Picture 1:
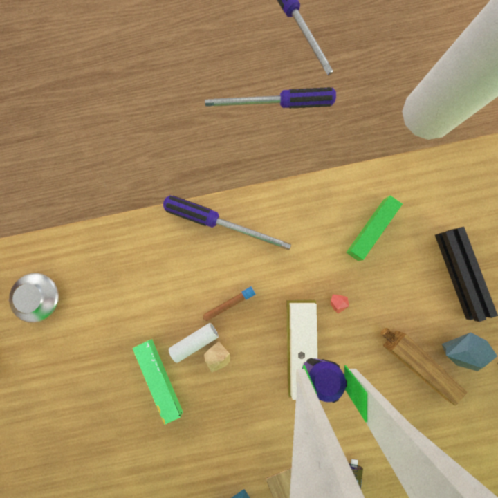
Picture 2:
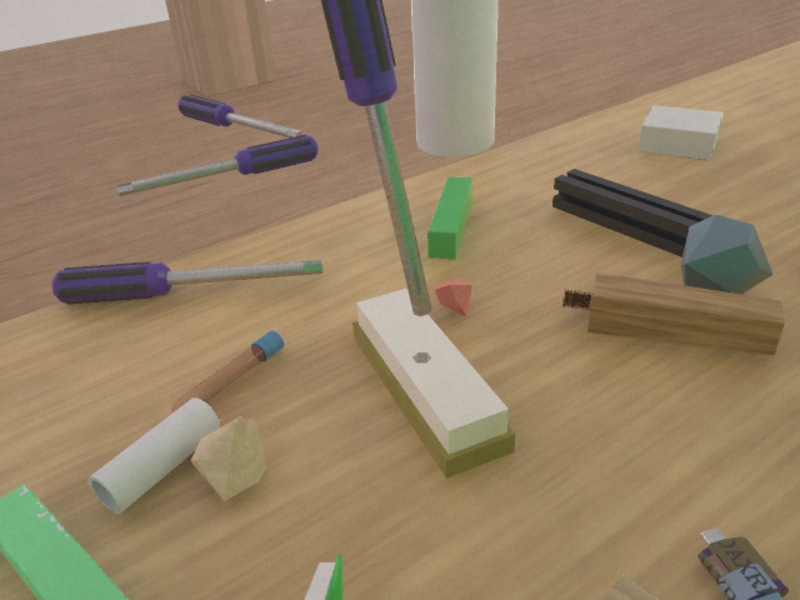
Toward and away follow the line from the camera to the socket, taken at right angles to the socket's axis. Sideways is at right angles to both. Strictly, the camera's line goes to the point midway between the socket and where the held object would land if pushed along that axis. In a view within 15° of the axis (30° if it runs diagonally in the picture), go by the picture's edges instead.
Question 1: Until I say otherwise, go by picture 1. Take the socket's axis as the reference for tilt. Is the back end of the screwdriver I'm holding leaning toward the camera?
Yes.
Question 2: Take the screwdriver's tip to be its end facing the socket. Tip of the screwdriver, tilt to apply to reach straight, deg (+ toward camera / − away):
14°
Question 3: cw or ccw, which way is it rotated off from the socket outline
ccw
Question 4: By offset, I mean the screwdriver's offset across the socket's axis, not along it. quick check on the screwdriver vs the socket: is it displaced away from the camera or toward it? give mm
away from the camera, 2.4 mm
